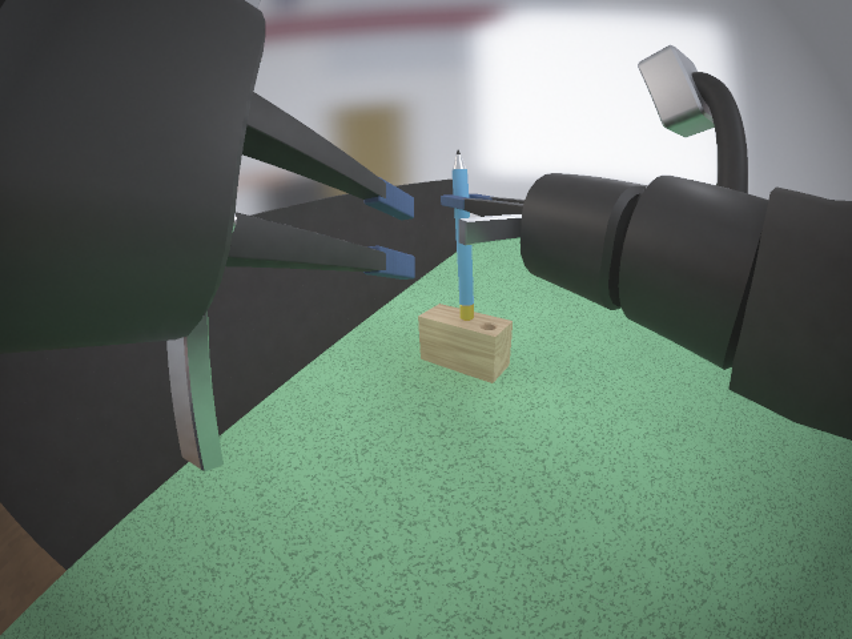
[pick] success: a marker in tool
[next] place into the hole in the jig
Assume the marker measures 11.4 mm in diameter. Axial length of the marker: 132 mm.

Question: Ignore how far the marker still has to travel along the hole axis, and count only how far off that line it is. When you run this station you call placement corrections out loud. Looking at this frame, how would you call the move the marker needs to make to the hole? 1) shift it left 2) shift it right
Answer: 2

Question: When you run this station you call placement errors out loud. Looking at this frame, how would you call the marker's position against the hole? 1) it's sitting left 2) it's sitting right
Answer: 1

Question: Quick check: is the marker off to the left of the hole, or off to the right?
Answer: It's off to the left.

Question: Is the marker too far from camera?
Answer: Yes

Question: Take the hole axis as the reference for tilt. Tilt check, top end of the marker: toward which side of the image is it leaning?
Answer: Left

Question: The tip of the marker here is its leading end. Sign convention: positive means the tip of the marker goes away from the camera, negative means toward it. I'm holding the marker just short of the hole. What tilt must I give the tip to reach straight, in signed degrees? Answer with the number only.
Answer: 2
